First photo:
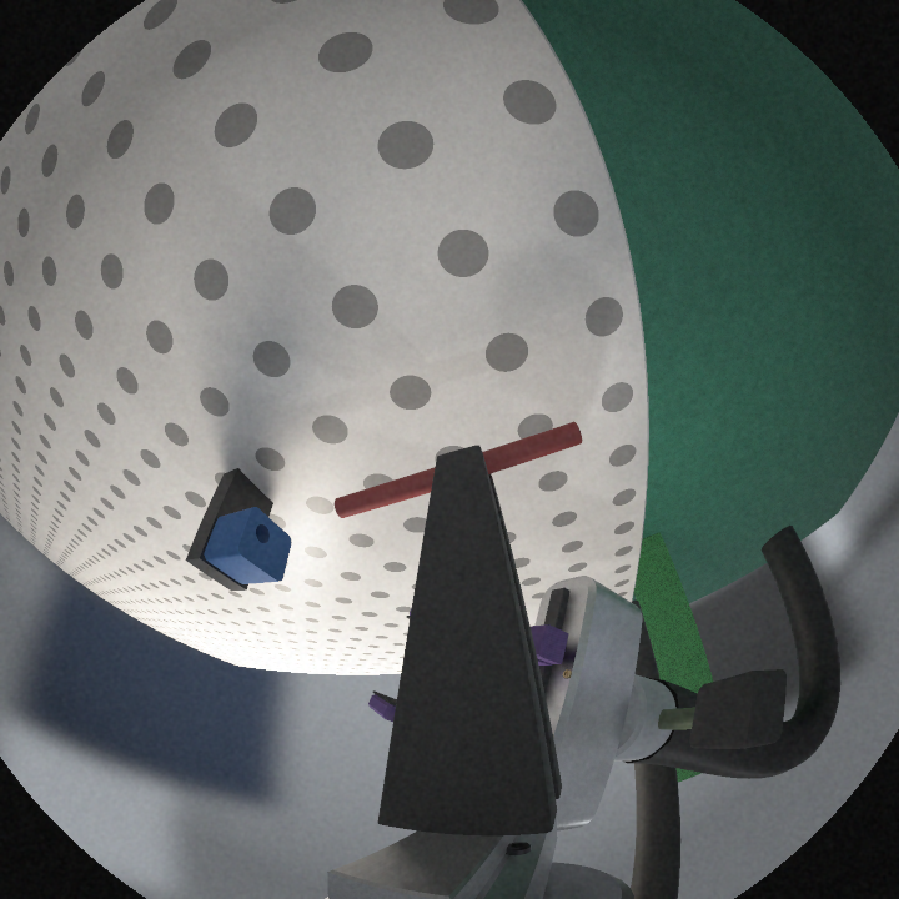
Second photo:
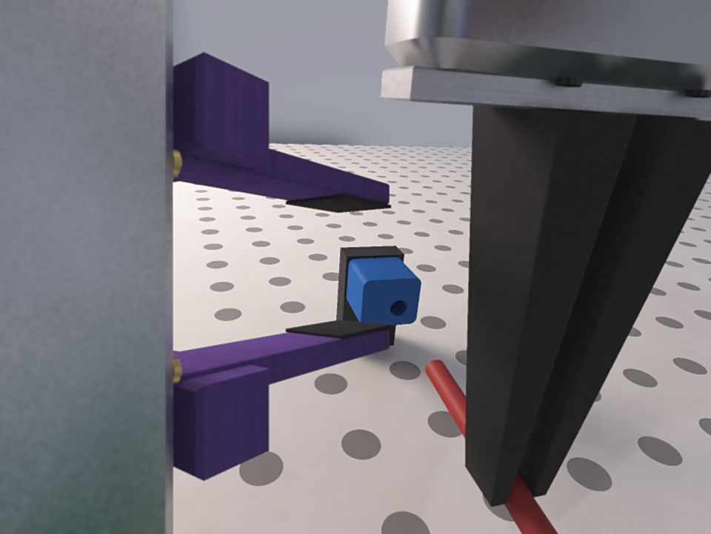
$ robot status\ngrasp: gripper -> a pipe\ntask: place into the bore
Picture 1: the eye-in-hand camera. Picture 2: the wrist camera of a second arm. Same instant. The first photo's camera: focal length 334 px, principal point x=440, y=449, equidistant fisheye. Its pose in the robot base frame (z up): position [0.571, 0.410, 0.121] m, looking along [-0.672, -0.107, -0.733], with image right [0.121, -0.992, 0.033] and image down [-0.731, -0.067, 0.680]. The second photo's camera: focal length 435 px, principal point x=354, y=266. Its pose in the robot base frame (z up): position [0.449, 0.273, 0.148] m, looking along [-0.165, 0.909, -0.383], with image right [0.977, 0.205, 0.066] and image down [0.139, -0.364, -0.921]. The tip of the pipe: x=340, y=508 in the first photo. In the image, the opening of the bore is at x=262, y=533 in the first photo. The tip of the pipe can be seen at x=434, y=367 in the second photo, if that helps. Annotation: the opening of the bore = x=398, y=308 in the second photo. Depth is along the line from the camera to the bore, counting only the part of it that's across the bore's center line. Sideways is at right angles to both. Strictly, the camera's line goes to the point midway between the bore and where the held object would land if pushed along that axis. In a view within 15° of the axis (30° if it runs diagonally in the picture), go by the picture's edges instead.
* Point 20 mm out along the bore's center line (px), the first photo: x=292, y=527
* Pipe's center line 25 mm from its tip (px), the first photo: x=393, y=492
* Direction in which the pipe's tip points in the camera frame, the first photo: [-0.94, 0.31, 0.16]
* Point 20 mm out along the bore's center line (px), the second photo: x=413, y=327
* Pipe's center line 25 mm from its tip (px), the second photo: x=461, y=410
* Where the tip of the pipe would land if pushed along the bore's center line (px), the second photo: x=397, y=316
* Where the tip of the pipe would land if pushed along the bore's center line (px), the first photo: x=265, y=526

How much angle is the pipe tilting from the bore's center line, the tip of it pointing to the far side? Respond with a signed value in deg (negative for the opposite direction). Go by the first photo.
-3

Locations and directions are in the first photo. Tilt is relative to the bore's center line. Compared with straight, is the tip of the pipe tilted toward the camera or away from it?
The tip is tilted 3° toward the camera.

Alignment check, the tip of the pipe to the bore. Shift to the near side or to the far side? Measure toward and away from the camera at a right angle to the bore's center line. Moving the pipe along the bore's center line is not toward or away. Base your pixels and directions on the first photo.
Near side

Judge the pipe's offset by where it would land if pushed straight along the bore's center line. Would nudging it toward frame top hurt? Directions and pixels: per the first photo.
Yes

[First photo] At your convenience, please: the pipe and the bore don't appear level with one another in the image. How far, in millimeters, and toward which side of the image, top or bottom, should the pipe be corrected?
Toward the bottom, 3 mm

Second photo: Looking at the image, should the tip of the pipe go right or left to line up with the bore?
Right

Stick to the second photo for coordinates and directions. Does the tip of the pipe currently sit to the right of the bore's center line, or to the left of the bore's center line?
Left

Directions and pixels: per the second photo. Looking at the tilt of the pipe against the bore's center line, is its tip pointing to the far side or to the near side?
Near side

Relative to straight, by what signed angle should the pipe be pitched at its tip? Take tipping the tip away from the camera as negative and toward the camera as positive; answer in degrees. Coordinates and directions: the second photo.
-2°
